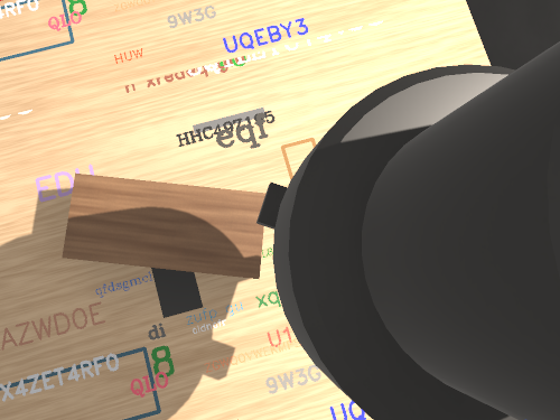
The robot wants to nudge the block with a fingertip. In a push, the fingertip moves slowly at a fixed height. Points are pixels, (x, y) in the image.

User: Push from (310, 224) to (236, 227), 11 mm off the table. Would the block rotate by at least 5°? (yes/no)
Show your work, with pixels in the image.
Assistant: In the image, it goes mostly left.
The center of mass is at (168, 228).
The push's line passes through the center of mass.
Pushing left, through the center of mass, slides it with almost no turn.
Answer: no
